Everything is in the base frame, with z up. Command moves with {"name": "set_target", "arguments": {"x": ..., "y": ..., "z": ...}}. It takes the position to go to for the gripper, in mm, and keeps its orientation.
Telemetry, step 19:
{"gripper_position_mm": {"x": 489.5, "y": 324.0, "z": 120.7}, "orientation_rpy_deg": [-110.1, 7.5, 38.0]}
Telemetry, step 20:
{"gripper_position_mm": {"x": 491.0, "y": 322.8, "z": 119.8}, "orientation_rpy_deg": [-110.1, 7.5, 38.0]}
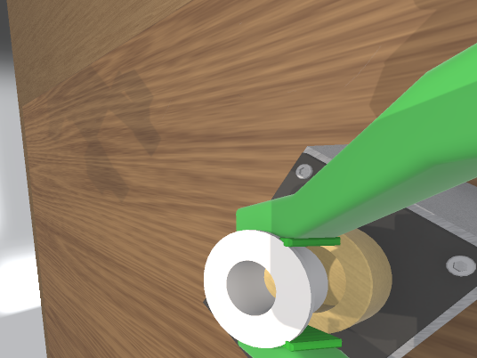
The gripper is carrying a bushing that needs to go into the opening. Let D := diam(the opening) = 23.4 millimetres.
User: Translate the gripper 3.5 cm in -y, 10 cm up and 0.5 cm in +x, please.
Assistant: {"name": "set_target", "arguments": {"x": 496.0, "y": 287.8, "z": 219.8}}

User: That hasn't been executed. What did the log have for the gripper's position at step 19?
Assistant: {"x": 489.5, "y": 324.0, "z": 120.7}
